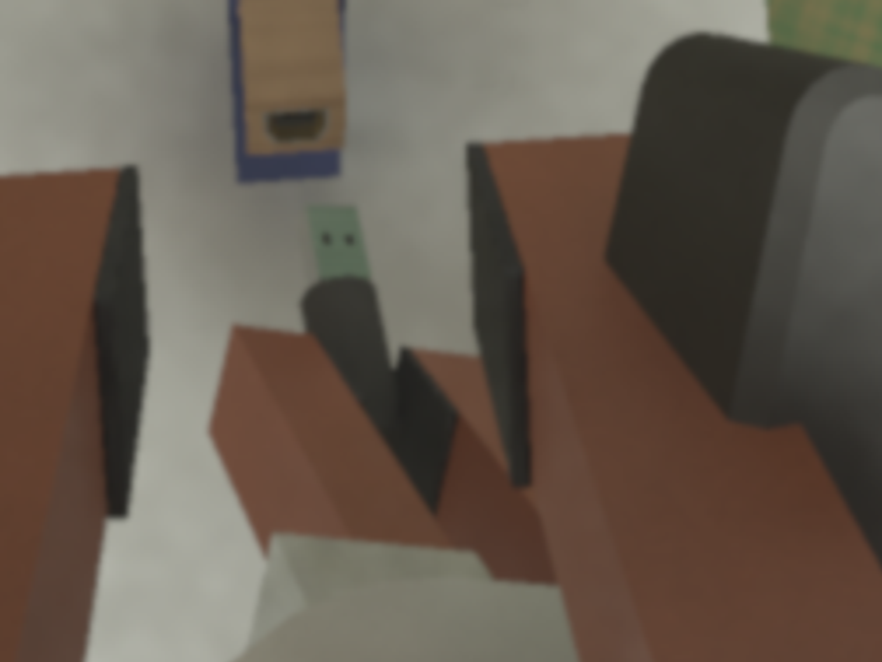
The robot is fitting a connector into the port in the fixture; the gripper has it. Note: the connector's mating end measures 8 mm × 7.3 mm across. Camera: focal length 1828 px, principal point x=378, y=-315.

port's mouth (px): x=296, y=126
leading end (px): x=322, y=217
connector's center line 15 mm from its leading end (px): x=341, y=313
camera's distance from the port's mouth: 28.6 cm
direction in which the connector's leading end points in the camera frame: [-0.20, -0.69, 0.70]
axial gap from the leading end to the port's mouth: 16 mm
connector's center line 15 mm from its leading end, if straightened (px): x=330, y=314
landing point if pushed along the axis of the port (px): x=315, y=125

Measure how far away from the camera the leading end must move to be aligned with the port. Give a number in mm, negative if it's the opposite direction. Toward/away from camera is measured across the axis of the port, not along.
0

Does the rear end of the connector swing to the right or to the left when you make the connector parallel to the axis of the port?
left

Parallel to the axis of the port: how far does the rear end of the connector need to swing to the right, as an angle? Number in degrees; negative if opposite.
-6

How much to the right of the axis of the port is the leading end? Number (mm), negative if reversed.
3

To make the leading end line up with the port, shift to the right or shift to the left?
left

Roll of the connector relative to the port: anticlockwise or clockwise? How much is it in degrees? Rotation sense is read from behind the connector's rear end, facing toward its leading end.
Can't tell exactly from this view: probably between 26 degrees clockwise and 3 degrees anticlockwise. A closer look or another angle would help.
